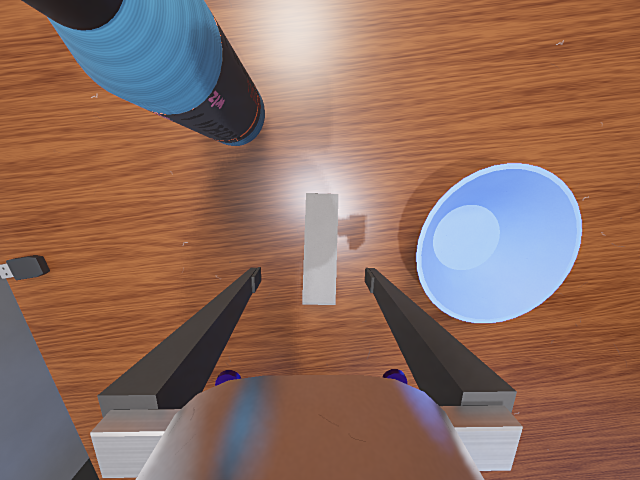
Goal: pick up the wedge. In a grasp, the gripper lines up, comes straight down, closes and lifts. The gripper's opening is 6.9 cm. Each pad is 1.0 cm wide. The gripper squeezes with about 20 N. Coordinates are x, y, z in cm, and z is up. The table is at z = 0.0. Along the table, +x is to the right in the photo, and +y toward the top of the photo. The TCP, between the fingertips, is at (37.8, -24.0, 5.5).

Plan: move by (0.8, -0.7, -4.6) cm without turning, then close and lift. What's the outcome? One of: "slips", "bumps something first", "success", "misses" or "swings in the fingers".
success

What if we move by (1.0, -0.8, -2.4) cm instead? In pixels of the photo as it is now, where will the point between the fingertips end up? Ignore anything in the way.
(326, 271)

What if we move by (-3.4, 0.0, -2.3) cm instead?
(268, 262)
